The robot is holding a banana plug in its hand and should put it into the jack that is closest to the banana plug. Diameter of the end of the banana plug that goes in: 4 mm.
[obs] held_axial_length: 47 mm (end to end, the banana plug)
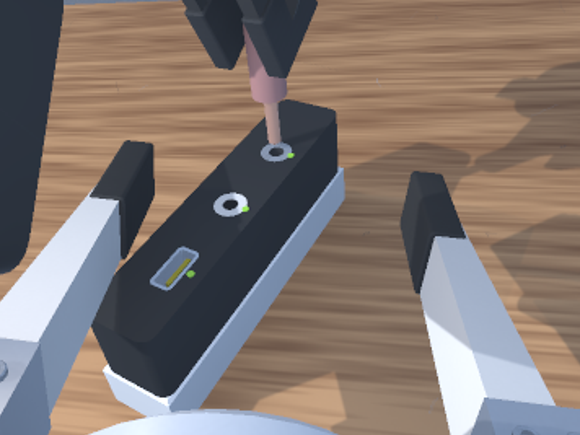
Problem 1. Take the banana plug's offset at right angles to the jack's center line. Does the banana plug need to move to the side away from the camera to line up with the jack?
No
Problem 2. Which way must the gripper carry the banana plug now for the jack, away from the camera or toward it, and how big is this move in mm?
Toward the camera, 2.6 mm.
